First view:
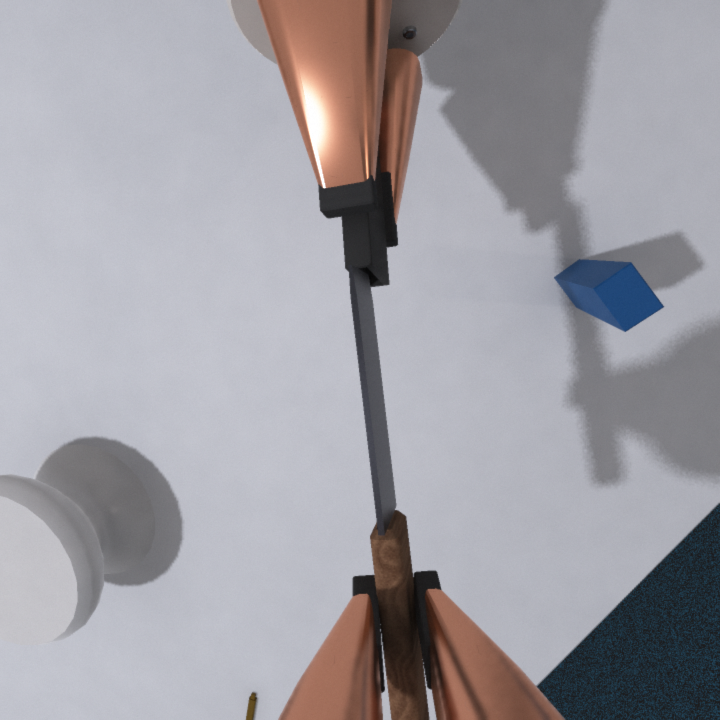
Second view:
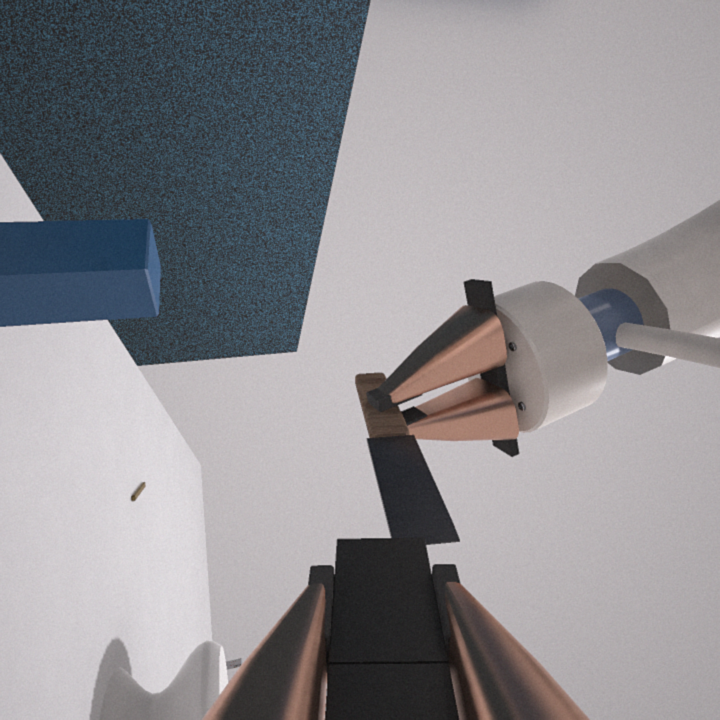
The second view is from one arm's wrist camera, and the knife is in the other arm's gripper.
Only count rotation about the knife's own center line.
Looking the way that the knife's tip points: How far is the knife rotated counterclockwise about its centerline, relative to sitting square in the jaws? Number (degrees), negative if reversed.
12
